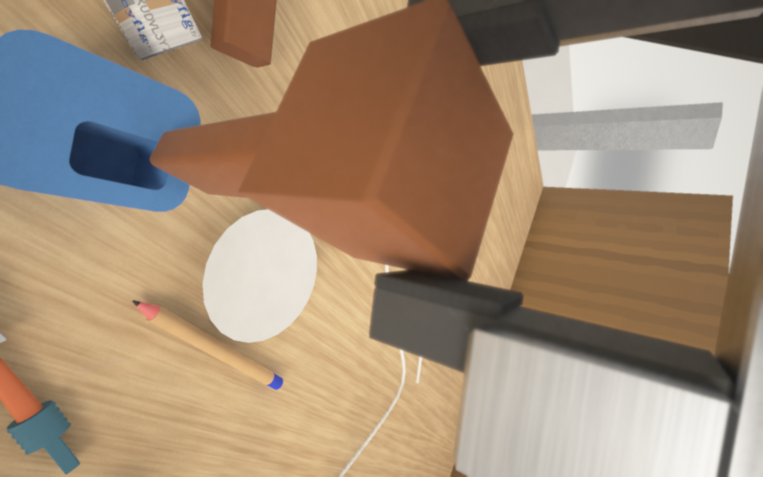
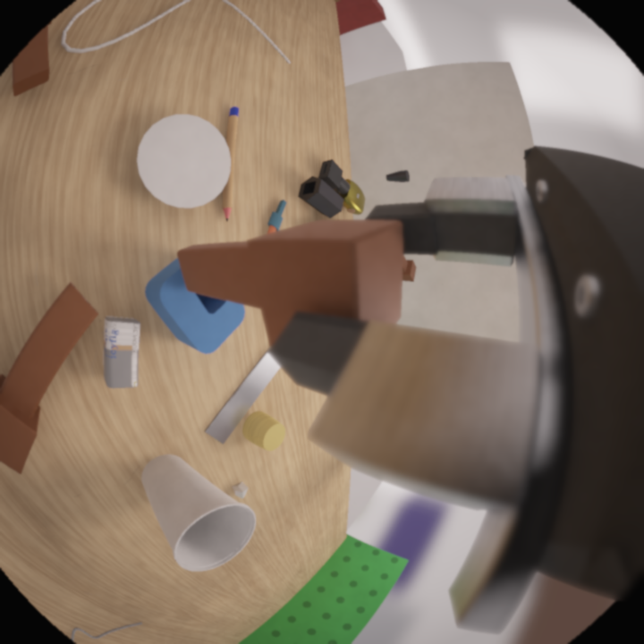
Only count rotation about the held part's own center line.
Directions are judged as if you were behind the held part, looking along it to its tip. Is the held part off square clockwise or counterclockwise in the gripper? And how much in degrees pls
22 deg clockwise

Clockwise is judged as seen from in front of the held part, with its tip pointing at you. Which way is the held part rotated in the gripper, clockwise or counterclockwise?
Counterclockwise

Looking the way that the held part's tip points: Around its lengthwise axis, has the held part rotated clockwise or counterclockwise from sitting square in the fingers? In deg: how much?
22 deg clockwise

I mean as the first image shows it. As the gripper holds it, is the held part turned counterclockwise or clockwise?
Clockwise
